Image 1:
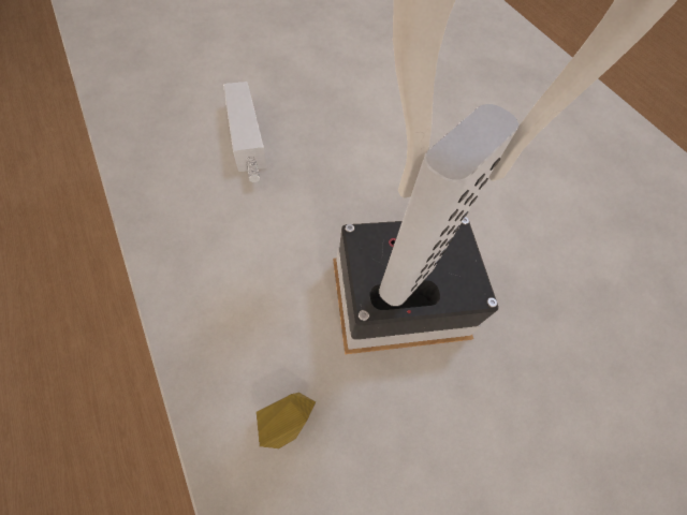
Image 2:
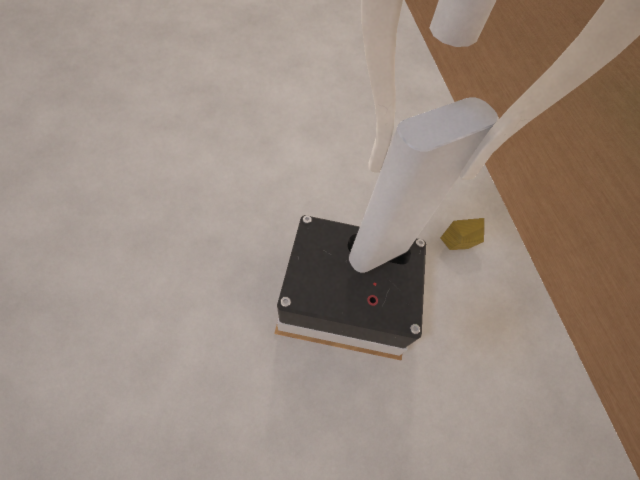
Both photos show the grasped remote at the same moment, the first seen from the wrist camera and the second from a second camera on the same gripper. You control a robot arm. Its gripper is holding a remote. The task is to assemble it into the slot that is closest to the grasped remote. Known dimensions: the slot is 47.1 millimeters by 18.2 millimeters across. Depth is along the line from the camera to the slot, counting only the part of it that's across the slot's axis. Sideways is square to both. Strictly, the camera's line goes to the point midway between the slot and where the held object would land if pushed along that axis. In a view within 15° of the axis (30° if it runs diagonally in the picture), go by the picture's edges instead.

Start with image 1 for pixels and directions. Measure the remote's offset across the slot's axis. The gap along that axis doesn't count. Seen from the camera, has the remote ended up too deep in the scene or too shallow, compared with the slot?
Too deep
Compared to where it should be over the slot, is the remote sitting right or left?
left
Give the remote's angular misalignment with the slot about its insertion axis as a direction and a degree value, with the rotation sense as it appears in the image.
anticlockwise 40.1 deg
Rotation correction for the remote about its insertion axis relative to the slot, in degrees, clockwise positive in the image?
+40.1
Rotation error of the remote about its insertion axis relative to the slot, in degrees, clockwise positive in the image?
-40.1
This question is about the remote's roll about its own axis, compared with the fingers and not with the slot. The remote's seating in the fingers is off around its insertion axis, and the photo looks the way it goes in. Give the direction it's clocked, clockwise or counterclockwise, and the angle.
counterclockwise, 31.0°
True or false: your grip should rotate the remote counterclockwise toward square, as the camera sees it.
False
